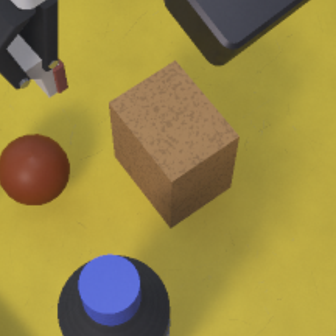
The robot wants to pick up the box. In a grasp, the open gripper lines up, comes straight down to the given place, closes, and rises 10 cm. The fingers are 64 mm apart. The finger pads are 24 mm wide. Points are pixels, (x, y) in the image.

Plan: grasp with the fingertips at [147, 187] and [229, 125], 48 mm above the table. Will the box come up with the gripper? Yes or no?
Yes
